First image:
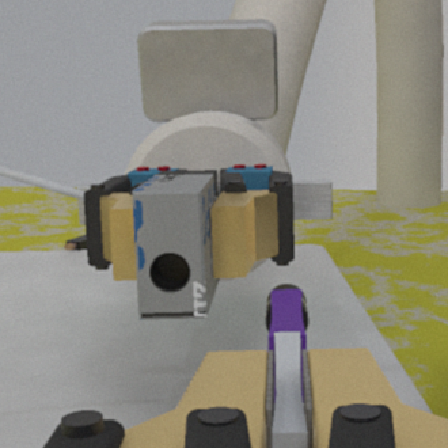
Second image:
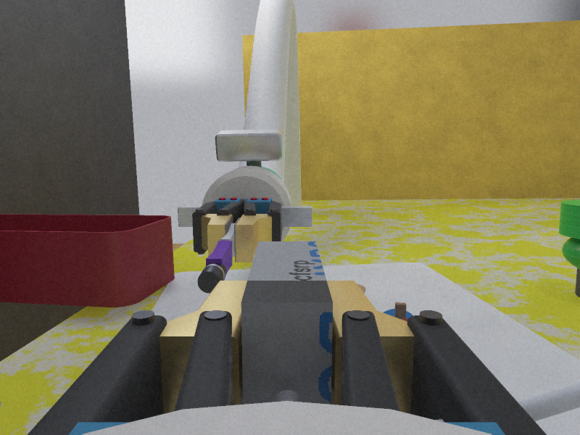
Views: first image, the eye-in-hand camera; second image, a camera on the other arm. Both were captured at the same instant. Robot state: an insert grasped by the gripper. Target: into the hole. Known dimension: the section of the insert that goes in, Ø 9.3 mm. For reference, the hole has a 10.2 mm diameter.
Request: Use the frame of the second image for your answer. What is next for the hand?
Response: Shift the insert 29.3 mm to the right and 9.9 mm nearer to the camera. Then slide it straight in.
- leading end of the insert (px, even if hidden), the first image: (286,302)
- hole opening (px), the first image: (170,272)
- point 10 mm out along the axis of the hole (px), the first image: (164,281)
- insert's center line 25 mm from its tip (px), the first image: (287,334)
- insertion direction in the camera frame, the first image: [-0.01, -0.17, 0.98]
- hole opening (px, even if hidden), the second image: (287,305)
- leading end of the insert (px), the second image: (209,282)
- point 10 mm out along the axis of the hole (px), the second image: (287,294)
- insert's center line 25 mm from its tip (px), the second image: (218,264)
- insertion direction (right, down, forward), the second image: [0.00, 0.17, -0.98]
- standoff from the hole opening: 28.2 mm
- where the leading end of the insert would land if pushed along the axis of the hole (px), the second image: (194,309)
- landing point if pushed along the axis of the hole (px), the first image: (286,275)
